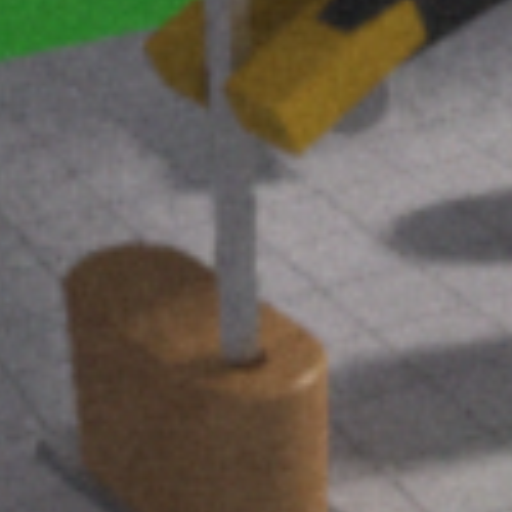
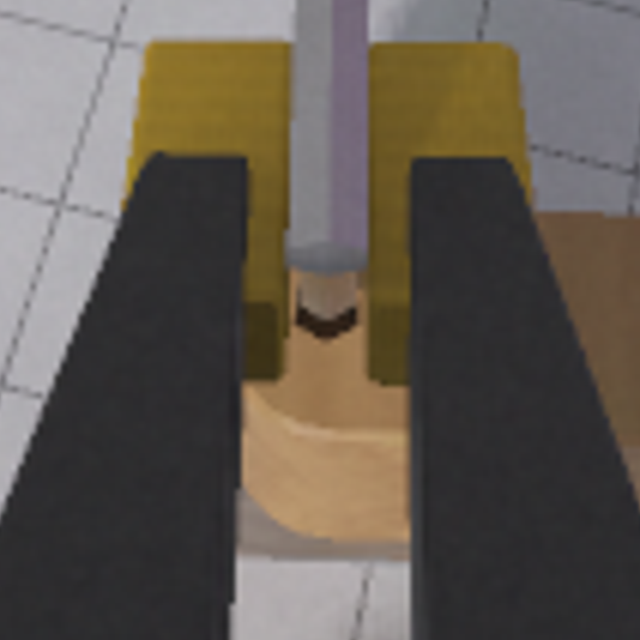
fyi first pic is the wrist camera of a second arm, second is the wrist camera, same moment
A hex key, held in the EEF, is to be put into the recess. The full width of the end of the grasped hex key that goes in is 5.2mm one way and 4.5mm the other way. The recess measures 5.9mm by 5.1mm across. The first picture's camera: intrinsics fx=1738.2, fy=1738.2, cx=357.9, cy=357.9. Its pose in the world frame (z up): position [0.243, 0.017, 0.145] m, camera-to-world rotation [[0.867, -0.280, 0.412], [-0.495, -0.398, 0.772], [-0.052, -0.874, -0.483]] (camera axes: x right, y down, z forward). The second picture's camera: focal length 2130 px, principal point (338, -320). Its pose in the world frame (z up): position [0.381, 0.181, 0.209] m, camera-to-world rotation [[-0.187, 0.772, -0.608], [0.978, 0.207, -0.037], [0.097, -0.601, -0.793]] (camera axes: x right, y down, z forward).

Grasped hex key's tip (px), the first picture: (239, 353)
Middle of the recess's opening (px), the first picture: (246, 358)
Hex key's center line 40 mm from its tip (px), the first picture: (227, 37)
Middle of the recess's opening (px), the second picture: (326, 306)
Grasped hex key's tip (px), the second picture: (327, 290)
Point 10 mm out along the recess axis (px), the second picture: (327, 257)
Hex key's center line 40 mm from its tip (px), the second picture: (330, 56)
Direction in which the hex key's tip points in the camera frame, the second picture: [-0.01, 0.60, 0.80]
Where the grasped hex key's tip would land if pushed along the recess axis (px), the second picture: (327, 295)
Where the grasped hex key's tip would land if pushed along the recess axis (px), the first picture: (240, 360)
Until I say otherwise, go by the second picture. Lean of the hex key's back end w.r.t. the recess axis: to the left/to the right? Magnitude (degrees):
0 deg
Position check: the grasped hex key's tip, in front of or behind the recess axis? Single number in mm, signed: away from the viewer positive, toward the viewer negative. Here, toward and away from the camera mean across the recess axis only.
0.9
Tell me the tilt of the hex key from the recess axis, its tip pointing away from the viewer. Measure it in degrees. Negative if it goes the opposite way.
0
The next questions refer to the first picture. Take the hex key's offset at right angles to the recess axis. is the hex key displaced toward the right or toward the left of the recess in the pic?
toward the left
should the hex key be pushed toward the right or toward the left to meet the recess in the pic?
toward the right
